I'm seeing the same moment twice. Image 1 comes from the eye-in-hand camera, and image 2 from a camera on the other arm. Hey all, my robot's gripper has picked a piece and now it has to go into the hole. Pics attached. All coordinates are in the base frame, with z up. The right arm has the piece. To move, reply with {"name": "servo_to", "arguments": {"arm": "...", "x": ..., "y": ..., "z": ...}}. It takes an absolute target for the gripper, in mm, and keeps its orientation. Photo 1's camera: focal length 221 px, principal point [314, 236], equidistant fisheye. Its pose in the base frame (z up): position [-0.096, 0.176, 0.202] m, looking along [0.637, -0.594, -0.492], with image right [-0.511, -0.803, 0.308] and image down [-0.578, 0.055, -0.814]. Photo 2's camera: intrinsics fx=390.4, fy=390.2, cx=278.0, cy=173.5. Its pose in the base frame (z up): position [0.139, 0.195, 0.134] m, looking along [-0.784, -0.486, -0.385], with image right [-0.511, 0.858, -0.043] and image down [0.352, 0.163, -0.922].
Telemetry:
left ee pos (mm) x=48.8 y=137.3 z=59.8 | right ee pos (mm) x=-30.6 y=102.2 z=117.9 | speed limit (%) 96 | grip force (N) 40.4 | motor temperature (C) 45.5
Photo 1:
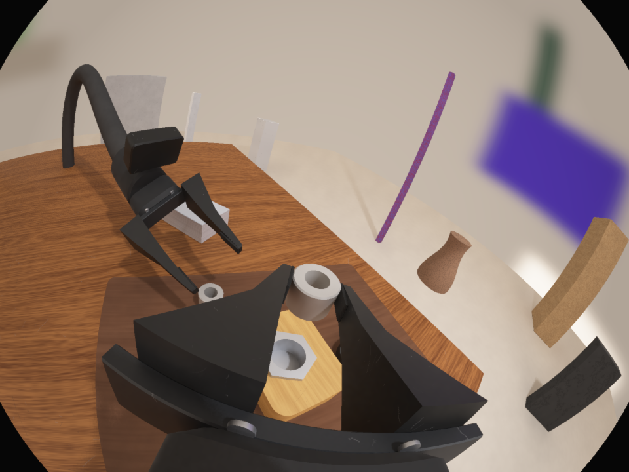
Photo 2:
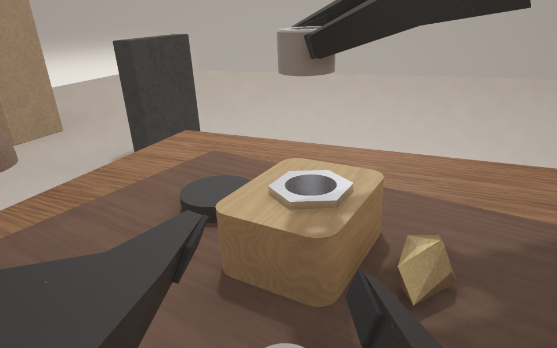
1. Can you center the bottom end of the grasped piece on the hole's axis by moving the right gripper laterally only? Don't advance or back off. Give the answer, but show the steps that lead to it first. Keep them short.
Now at x=-30.6 y=102.2 z=117.9
Move by x=-4.2 y=-0.6 z=0.0
x: -30.6 - 4.2 = -34.8
y: 102.2 - 0.6 = 101.6
z: 117.9 + 0.0 = 117.9
Answer: {"name": "servo_to", "arguments": {"arm": "right", "x": -34.8, "y": 101.6, "z": 117.9}}

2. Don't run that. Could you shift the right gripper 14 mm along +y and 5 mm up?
{"name": "servo_to", "arguments": {"arm": "right", "x": -30.6, "y": 116.2, "z": 122.9}}

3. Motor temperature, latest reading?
45.5 C
